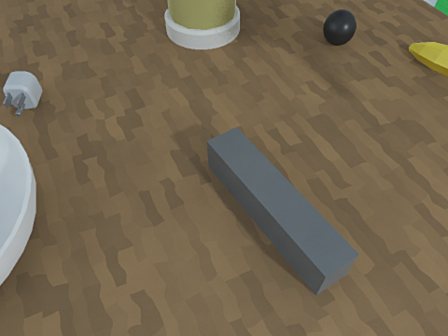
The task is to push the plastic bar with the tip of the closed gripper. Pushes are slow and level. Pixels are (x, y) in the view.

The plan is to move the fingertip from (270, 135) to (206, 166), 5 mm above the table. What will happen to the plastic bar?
It slides, and turns counterclockwise by about 20° (seen from above).
